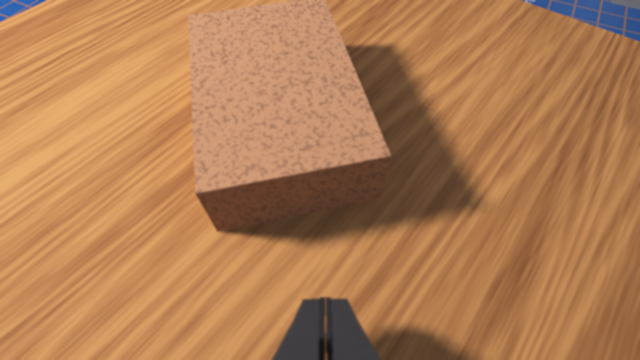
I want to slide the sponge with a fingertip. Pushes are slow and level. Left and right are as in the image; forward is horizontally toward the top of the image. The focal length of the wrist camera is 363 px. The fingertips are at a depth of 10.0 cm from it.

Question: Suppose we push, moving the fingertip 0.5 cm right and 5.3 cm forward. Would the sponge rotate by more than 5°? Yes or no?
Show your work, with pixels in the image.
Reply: The push goes from [325, 318] to [339, 163].
In the image, it goes mostly up.
The center of mass is at [277, 99].
The push's line passes right of the center of mass.
Pushing up, right of the center of mass, turns it counterclockwise.
Answer: Yes
